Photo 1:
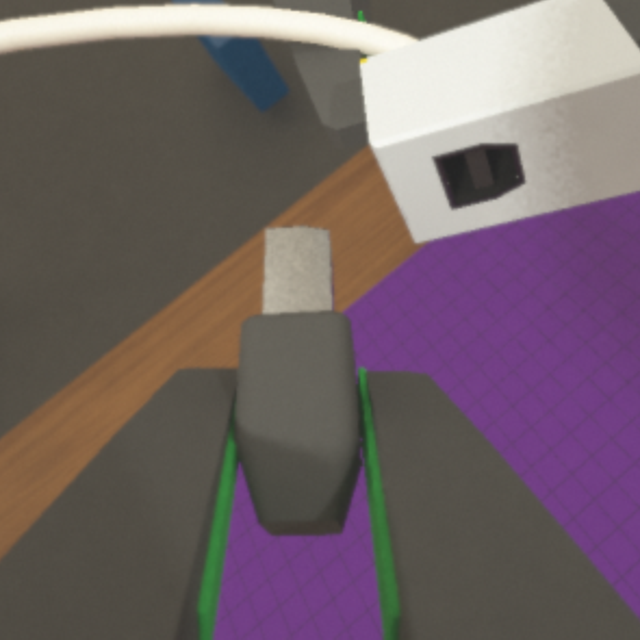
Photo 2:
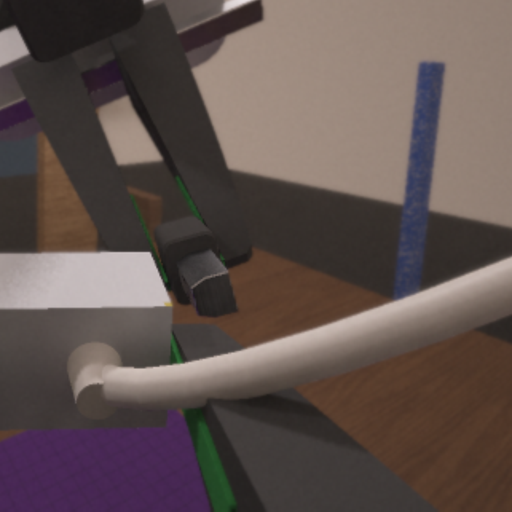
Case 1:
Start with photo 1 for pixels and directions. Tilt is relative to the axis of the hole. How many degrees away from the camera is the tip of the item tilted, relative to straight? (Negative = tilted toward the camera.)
-6°
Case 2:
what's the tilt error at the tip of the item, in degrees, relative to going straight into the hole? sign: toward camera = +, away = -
+6°
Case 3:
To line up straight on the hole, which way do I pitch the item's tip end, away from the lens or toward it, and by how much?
Away from the lens, 6°
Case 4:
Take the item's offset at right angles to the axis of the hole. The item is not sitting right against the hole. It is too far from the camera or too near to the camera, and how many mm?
Too far from the camera, by 6.0 mm.
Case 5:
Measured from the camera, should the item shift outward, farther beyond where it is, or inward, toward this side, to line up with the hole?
Inward
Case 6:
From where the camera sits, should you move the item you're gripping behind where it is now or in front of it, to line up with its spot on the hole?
In front
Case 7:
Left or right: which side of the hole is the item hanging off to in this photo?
left
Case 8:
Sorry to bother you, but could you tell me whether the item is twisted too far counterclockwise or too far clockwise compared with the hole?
Clockwise
